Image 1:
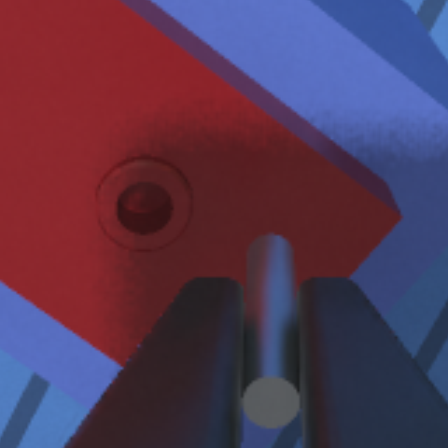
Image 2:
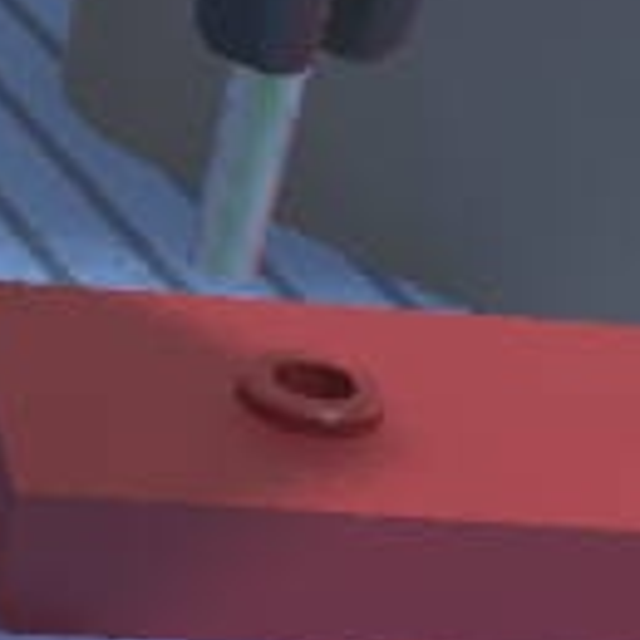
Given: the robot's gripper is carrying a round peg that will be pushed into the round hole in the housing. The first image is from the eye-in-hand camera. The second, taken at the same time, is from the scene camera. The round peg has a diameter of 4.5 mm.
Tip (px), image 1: (270, 256)
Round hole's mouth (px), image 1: (144, 208)
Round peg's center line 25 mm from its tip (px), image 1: (271, 382)
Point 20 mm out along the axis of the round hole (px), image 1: (151, 294)
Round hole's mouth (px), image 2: (314, 380)
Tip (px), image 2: (221, 265)
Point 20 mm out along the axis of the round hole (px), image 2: (369, 97)
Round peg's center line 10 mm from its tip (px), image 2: (258, 116)
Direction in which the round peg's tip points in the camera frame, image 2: [-0.22, 0.94, 0.27]
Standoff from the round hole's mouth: 0.0106 m
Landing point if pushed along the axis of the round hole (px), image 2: (193, 418)
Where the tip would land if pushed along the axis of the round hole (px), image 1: (259, 213)
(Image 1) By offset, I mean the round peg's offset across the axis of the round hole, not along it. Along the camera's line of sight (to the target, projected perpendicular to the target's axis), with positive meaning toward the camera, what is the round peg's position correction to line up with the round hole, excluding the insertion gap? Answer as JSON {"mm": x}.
{"mm": 2.5}
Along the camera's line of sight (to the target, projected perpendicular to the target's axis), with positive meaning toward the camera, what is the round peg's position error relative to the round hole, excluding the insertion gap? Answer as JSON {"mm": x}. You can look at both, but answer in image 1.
{"mm": -2.5}
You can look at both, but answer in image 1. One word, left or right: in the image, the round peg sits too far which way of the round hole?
right
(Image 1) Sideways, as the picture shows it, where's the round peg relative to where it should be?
Too far right
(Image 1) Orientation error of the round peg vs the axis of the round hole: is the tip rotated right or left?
Right
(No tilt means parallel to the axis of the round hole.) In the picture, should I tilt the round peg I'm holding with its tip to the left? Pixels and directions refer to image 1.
Yes
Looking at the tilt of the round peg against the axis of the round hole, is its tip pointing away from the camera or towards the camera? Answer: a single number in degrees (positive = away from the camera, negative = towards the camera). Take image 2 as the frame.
-5
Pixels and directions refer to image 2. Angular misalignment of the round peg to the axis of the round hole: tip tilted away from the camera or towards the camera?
Towards
